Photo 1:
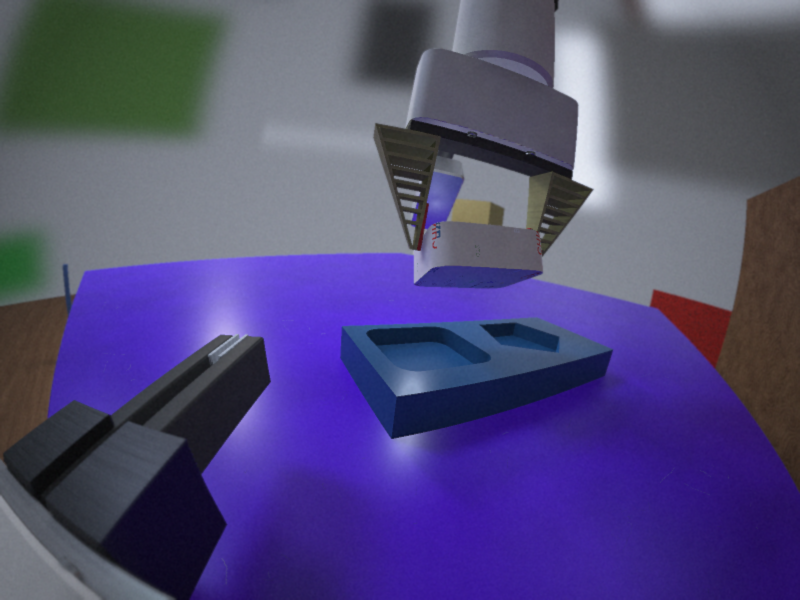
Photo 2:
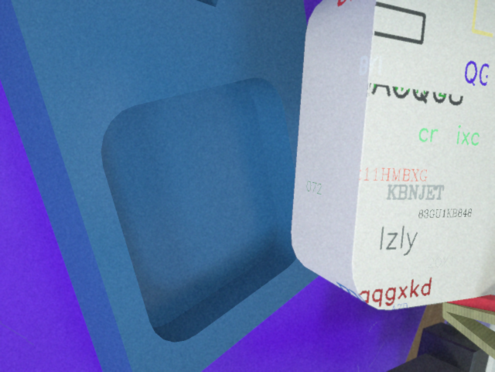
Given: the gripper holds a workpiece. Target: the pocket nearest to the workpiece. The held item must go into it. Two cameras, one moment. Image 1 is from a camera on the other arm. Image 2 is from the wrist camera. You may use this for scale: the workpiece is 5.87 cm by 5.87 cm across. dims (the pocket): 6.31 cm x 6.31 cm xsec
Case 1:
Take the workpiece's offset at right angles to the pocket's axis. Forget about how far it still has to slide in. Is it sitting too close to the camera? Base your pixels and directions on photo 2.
No
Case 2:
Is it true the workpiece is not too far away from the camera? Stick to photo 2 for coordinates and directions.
No
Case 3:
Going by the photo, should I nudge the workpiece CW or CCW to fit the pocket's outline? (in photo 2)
Nudge it 18° CCW.
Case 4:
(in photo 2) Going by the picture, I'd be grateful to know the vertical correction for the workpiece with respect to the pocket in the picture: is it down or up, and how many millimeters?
Down, 18 mm
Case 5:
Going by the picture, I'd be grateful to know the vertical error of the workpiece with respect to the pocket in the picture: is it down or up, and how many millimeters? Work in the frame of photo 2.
Up, 18 mm
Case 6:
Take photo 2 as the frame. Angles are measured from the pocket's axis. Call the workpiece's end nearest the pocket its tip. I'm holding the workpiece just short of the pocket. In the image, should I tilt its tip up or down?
Down
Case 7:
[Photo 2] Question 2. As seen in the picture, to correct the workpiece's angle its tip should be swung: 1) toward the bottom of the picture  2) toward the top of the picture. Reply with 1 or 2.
1
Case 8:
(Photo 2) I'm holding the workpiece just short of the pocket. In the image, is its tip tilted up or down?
Up
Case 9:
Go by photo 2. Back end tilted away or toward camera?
toward
